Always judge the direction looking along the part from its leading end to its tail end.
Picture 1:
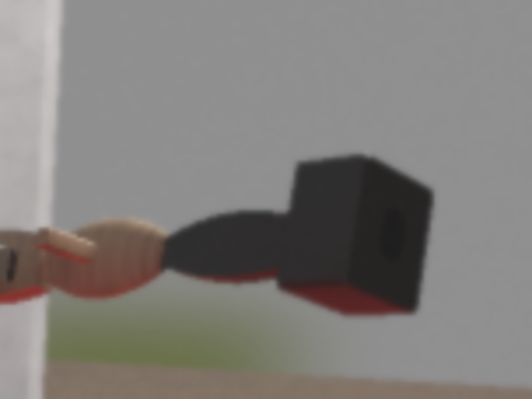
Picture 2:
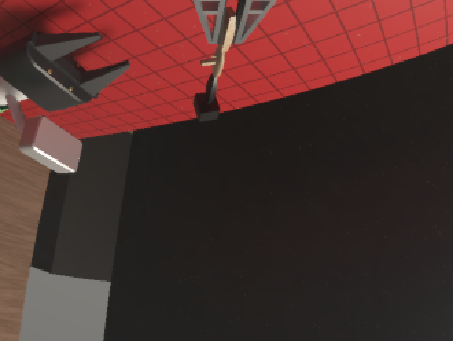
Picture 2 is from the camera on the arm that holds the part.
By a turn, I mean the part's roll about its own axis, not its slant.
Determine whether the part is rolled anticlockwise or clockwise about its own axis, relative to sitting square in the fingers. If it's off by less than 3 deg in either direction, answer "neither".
Clockwise

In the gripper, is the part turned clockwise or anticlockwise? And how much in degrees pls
12 deg clockwise
